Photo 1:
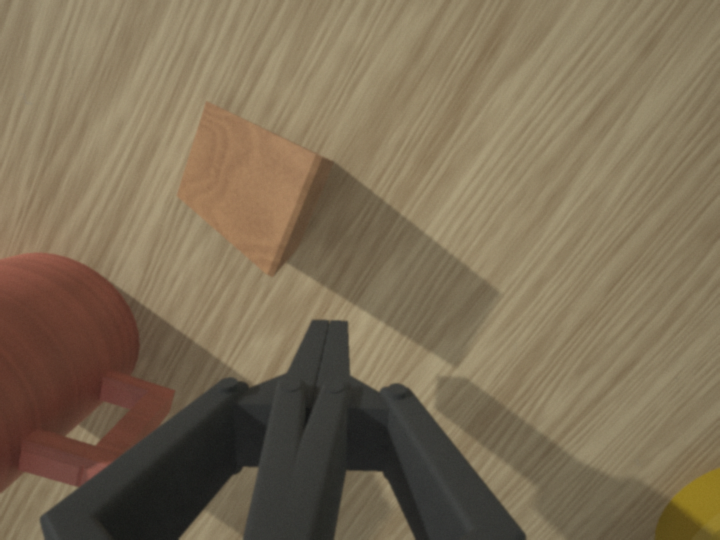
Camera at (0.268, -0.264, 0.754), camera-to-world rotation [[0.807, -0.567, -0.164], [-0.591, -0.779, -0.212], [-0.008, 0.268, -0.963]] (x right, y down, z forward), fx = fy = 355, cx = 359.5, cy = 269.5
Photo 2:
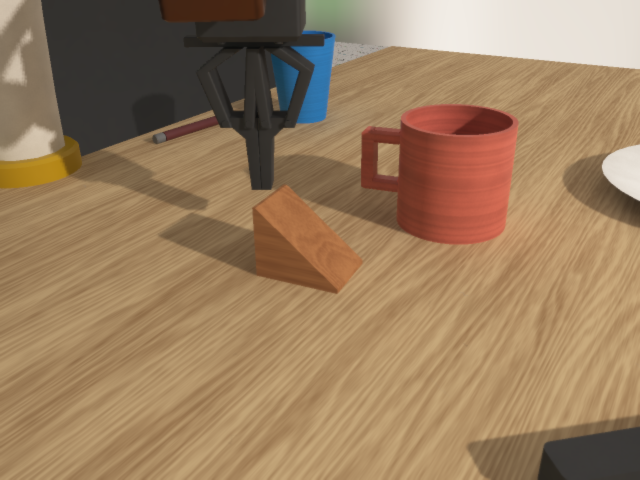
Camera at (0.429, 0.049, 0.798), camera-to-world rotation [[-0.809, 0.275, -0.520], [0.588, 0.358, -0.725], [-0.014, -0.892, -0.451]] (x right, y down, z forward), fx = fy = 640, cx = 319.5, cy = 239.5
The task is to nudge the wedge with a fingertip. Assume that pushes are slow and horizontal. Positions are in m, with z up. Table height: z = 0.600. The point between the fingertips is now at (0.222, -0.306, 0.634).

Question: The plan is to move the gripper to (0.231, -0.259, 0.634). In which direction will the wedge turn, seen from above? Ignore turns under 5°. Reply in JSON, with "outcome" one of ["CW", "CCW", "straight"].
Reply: {"outcome": "CW"}

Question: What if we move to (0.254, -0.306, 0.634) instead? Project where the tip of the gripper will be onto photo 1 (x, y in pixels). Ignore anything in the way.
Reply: (400, 294)

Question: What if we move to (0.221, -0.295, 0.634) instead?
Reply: (310, 321)

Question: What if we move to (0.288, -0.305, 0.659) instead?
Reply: (508, 251)

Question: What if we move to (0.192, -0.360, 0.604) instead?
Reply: (353, 424)
